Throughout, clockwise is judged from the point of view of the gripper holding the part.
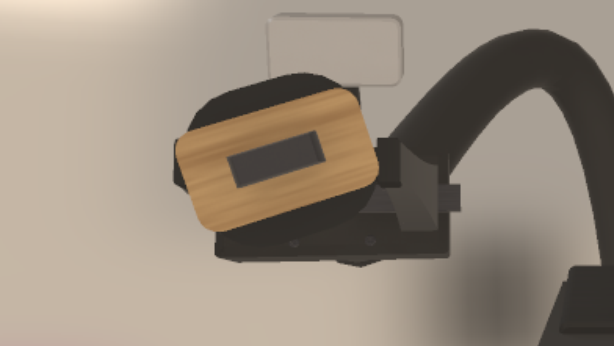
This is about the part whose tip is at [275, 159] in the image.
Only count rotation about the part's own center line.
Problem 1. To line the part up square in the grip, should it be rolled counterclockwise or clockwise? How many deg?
Counterclockwise, 17°
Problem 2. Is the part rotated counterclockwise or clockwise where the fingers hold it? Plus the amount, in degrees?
Clockwise, 17°
